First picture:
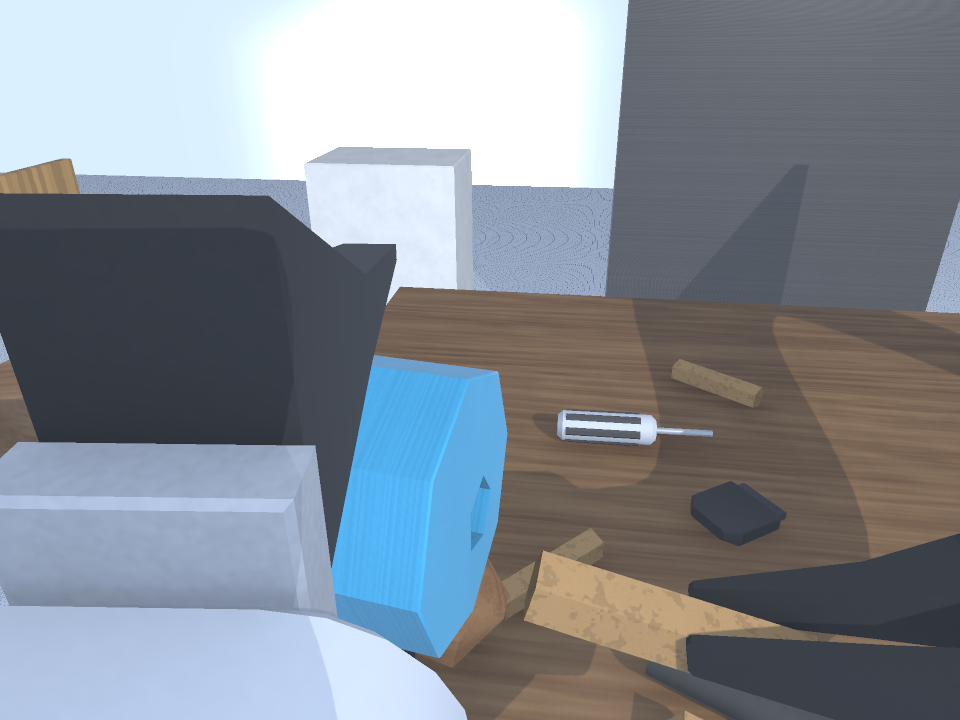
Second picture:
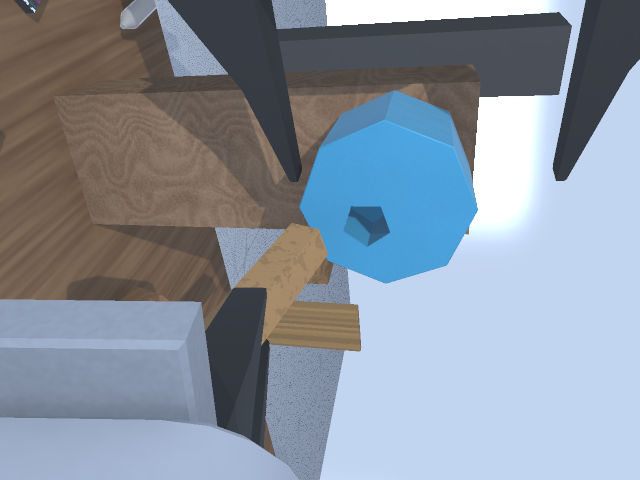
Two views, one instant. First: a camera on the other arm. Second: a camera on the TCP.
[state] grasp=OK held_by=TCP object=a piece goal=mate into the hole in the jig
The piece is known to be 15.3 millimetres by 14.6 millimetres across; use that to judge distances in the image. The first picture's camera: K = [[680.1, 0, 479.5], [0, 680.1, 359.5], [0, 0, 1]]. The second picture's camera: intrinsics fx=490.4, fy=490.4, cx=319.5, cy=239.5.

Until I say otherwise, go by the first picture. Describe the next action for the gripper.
Swing the piece's tail end 6° toward the top of the picture and 14° nearer to the camera, pivoting on its tip. Turn it 4° anticlockwise, as seen from its tail end. Move the piece 12.5 mm toward the top of the picture and 13.1 mm nearer to the camera. Then slide it straight in.
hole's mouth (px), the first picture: (480, 512)
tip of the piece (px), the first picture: (532, 583)
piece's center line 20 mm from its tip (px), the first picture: (619, 611)
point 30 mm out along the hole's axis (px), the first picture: (621, 539)
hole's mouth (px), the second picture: (366, 225)
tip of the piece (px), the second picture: (306, 242)
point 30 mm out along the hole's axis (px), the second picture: (353, 271)
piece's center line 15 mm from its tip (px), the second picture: (284, 269)
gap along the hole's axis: 11.7 mm
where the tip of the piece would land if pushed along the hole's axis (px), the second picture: (313, 226)
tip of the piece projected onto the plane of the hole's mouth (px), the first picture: (482, 573)
